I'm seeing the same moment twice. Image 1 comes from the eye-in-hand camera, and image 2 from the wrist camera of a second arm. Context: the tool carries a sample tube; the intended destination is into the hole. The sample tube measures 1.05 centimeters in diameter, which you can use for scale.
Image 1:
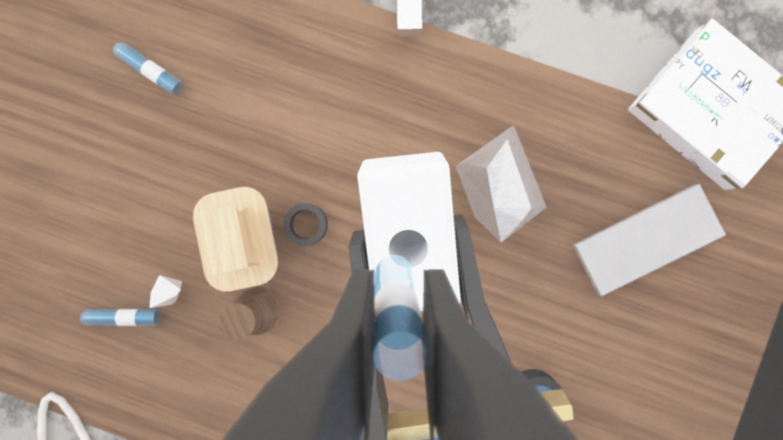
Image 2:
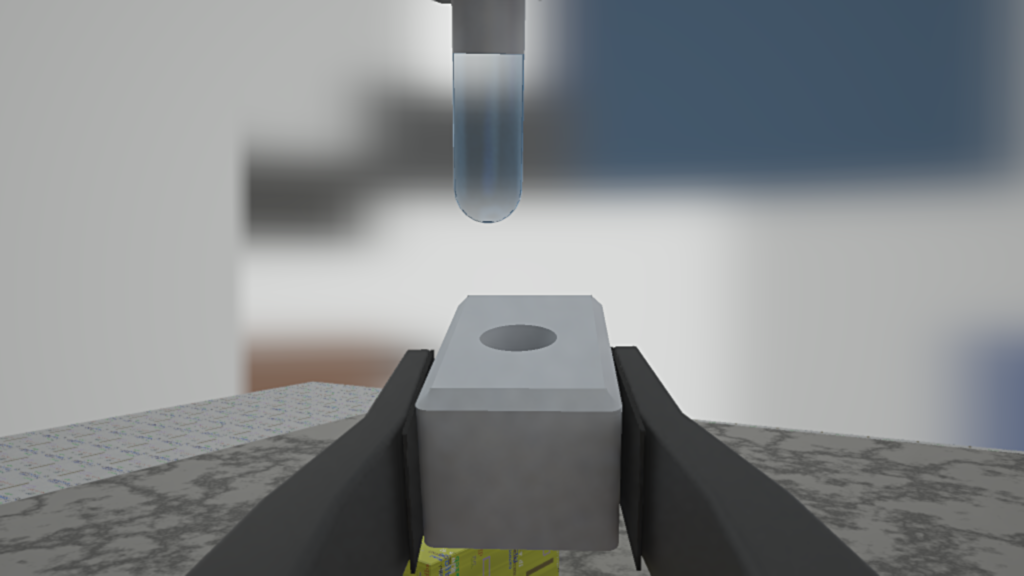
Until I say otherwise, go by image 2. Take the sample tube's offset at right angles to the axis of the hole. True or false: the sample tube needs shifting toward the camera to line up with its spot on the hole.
True
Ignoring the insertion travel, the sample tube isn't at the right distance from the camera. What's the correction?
Bring it closer to the camera.
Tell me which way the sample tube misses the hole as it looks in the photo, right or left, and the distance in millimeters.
Left, 4.4 millimeters
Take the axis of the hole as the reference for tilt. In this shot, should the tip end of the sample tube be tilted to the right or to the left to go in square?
It should be tilted to the right.
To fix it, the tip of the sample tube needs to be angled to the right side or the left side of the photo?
It needs to be angled to the right side.
